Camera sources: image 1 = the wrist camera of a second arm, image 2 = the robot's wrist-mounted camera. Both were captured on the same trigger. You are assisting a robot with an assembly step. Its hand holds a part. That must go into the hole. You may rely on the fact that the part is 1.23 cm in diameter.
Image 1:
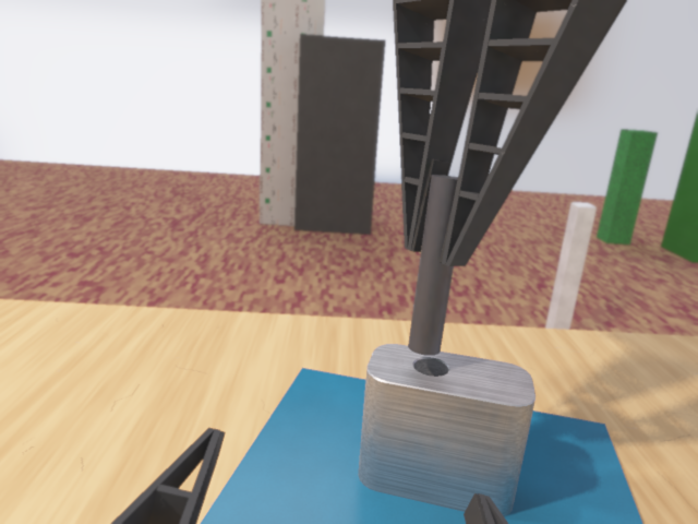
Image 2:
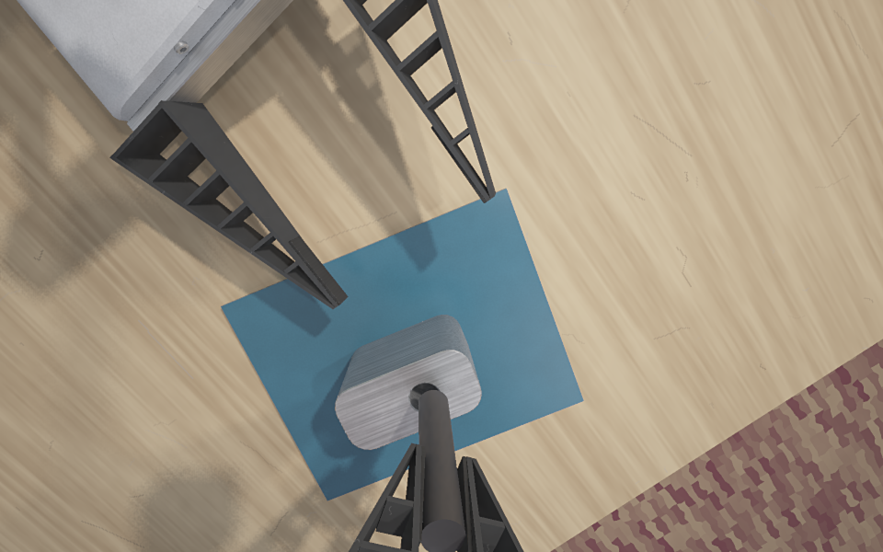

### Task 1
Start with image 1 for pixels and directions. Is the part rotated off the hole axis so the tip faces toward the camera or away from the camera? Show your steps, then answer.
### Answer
If it were straight, the part would be seen about 63° from end-on
It's seen about 67° from end-on
Its back end leans 67 - 63 = 4° away from the camera, so its tip points toward the camera
Answer: Toward
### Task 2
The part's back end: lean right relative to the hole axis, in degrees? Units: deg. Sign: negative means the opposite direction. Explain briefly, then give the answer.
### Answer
Tip at (424, 348)
50 mm back along its center line: (443, 218)
If it were straight, that would be at (439, 219)
The difference has a component of 3.2 px right
At about 2.9 px/mm, that's 3.2 / 2.9 = 1.1 mm
Its back end leans asin(1.1 / 50) = 1° that way, so its tip points left
Answer: 1
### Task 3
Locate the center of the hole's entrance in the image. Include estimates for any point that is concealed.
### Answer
(431, 366)
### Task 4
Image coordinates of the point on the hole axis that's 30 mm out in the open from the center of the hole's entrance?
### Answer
(440, 293)
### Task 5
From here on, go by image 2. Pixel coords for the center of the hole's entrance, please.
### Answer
(425, 398)
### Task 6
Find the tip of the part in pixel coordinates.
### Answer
(433, 403)
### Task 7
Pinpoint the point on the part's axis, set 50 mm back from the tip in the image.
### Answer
(440, 496)
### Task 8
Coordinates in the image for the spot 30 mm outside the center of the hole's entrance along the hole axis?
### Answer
(426, 438)
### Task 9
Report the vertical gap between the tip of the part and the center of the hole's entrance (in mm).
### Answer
7.1 mm
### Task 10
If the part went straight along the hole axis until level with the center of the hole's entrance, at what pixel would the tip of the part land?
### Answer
(432, 394)
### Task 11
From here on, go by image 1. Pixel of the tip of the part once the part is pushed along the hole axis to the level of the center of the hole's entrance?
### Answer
(422, 364)
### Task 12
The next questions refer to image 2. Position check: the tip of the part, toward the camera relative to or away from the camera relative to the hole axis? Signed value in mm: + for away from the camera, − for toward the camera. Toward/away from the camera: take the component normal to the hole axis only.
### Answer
-1.2
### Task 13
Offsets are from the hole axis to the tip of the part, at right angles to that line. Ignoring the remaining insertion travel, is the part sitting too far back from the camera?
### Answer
No.
